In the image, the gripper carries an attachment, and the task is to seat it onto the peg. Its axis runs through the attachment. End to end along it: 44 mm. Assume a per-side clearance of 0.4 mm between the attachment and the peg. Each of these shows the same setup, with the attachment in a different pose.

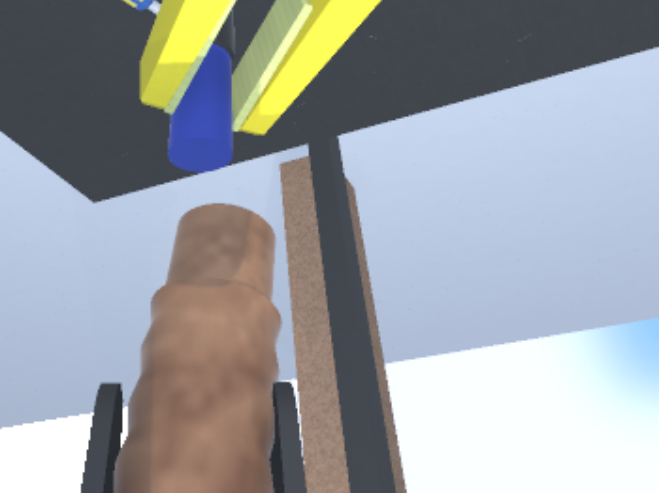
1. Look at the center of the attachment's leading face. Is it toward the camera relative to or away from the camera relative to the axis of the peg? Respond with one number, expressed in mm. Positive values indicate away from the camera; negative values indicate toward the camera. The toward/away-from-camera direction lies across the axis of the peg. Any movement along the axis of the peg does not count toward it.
-4

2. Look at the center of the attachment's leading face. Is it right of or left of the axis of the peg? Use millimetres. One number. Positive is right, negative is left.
5

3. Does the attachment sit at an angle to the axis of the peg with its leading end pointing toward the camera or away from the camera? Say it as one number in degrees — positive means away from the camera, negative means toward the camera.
9

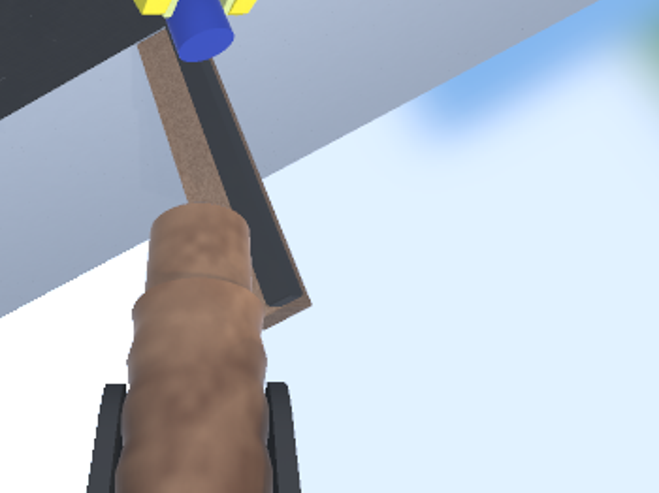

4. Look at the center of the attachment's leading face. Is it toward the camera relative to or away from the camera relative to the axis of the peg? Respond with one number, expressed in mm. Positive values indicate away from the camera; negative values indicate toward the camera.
-6

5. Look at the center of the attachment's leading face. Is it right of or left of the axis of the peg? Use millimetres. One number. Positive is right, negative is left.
-13

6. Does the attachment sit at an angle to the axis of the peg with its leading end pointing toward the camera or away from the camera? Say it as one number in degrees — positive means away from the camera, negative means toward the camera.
23

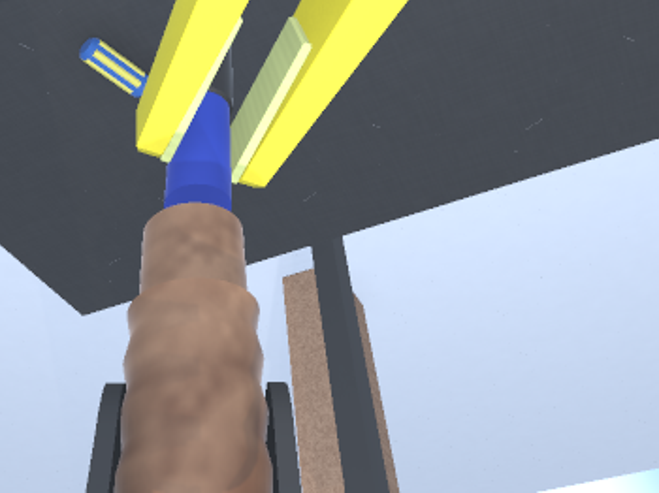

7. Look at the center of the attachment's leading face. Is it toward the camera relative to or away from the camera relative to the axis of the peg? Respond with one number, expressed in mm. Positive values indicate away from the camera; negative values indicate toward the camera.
-5

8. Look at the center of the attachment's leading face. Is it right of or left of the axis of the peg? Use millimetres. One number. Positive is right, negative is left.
-1

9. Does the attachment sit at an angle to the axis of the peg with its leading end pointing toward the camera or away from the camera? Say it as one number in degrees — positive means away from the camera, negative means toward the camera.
0

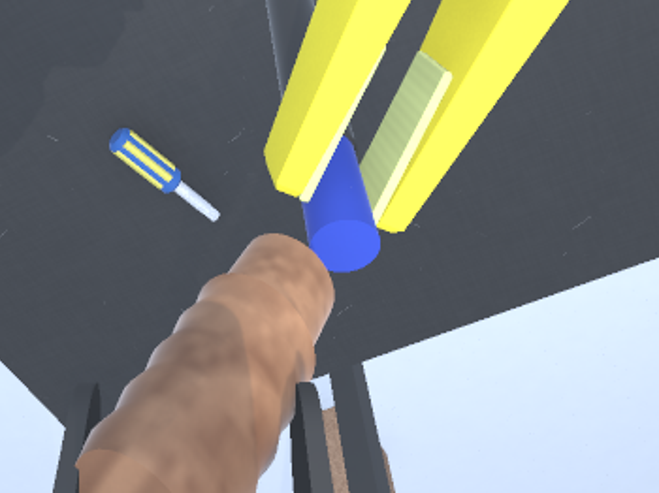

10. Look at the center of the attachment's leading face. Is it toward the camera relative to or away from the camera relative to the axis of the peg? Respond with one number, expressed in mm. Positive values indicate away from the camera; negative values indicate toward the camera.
0

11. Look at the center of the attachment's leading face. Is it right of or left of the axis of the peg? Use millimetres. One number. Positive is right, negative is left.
-11

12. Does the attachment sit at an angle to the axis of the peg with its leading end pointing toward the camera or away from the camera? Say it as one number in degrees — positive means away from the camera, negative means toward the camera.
17
